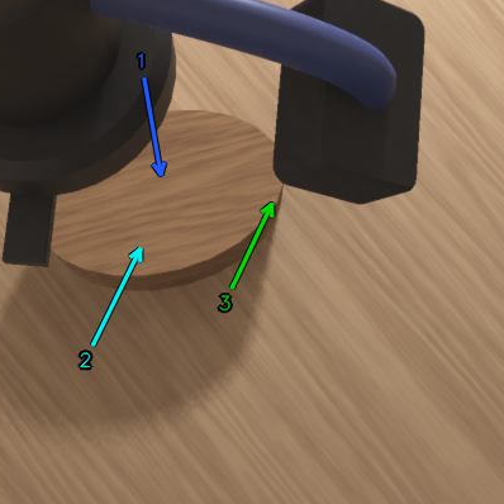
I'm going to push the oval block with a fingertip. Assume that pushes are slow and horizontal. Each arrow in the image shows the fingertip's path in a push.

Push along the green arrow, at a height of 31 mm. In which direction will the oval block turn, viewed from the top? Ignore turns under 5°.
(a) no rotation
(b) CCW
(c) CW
b
